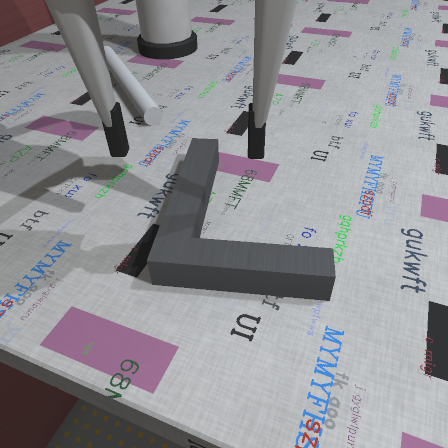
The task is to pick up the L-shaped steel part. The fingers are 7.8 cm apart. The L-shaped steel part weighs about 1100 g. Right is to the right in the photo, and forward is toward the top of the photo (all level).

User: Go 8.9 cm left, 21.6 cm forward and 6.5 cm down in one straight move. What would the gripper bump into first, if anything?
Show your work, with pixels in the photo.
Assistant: Path of the gripper's tip: (187, 153) to (128, 101)
Height above the table: 7.2 cm to 0.7 cm
Nothing is in the way.
Answer: Nothing
